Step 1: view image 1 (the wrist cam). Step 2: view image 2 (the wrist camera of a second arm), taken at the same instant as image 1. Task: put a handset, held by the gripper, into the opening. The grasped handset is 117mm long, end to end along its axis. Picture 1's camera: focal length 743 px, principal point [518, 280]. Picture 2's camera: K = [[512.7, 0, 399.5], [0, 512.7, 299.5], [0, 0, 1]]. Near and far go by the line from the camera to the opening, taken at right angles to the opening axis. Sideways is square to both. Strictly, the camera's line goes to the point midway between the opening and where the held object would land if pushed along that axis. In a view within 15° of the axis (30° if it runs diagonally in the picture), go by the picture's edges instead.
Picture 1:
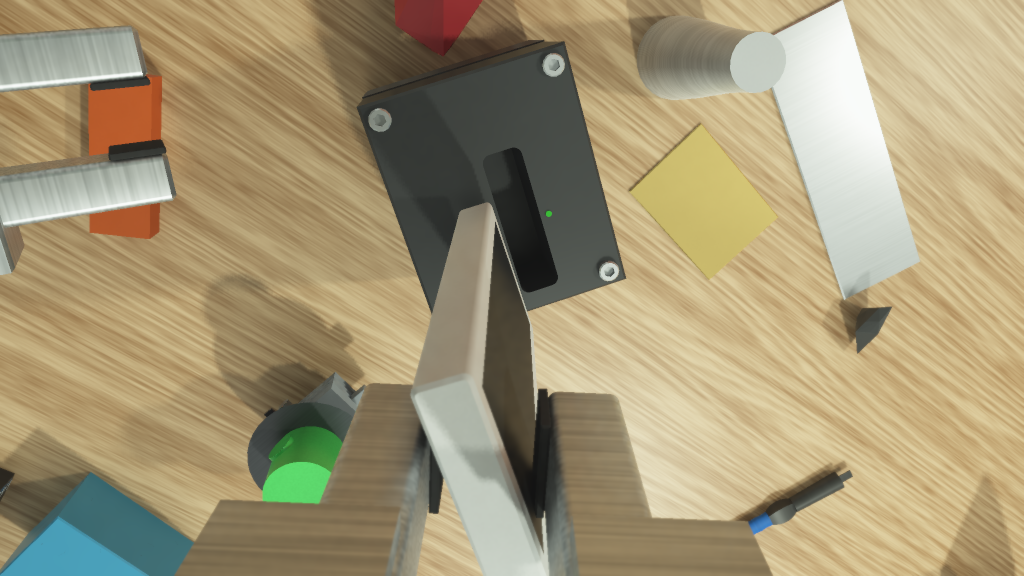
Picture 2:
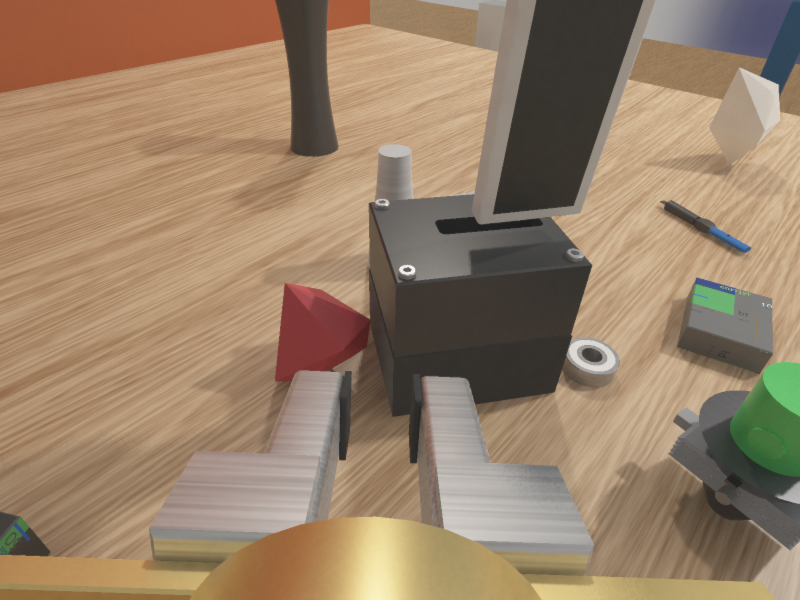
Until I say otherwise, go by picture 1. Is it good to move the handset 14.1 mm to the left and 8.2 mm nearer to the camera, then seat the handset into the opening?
Not yet. That move goes the wrong way. Swing the handset's back end 7 degrees to the right, pivoting on its tip. Shift the handset 14.1 mm to the right and 8.2 mm nearer to the camera. Then slide it straight in.

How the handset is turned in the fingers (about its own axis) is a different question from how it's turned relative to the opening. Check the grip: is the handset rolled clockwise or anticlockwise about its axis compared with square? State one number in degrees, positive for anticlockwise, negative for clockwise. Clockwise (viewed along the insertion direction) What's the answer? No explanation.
21
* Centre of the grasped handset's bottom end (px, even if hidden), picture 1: [497, 273]
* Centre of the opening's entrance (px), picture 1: [521, 222]
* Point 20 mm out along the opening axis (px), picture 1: [531, 237]
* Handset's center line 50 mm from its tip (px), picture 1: [493, 337]
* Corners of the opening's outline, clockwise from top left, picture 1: [480, 157], [519, 145], [559, 282], [523, 294]
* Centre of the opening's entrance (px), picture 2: [489, 222]
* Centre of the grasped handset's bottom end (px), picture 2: [526, 212]
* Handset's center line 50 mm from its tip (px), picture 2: [557, 94]
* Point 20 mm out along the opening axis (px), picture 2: [495, 181]
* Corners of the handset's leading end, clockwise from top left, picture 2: [472, 211], [570, 201], [579, 213], [479, 224]
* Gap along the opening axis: 11.1 mm
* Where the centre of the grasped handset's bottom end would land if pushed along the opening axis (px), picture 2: [521, 235]
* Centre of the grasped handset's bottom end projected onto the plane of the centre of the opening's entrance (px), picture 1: [493, 263]
